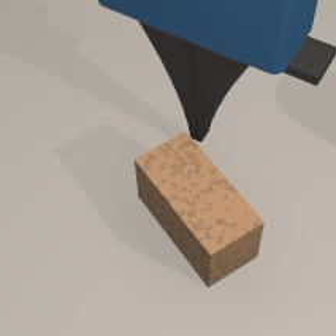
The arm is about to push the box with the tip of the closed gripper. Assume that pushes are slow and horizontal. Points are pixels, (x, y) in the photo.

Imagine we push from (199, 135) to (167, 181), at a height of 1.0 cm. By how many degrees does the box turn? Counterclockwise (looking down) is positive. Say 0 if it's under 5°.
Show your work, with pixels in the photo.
In the photo, it goes mostly down.
The center of mass is at (196, 208). Projected to the push's height, it's at (196, 215).
The push's line passes left of the center of mass.
Pushing down, left of the center of mass, turns it counterclockwise.
Answer: 23
